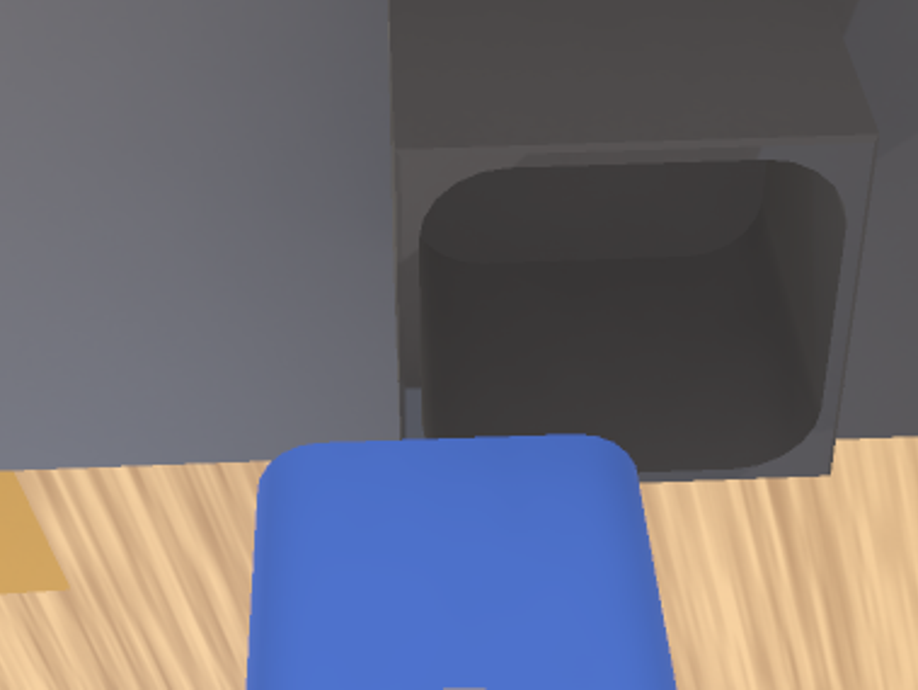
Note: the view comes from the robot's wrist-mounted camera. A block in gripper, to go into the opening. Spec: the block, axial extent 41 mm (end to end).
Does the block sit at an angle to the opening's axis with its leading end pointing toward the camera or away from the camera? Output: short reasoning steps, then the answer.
If it were straight, the block would be seen about 50° from end-on
It's seen about 45° from end-on
Its tail end leans 50 - 45 = 5° toward the camera, so its leading end points away from the camera
Answer: away

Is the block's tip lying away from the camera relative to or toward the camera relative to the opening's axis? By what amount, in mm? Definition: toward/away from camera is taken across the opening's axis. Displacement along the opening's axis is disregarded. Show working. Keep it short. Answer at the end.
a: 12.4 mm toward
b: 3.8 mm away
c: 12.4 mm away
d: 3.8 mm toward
Leading end at (448, 576), opening at (627, 327)
Gap along the axis ≈ 9.8 mm
Pushed straight in, it lands at (442, 471)
Its miss has a component of 122.6 px away from the camera
Scale that way ≈ 9.89 px/mm
Offset = 122.6 / 9.89 = 12.4 mm
Answer: c

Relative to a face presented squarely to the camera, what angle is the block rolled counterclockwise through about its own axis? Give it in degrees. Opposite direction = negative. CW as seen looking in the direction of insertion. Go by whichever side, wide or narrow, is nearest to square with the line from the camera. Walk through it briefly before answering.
Across its leading end, its midline runs from (269, 583) to (626, 570)
Square to the camera, that would run from (269, 588) to (626, 564)
So it's rolled about 2° clockwise
Answer: -2
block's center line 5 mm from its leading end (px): (451, 631)
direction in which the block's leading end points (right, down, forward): [-0.04, -0.47, 0.88]
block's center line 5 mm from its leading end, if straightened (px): (452, 635)
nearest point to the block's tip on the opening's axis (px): (646, 428)
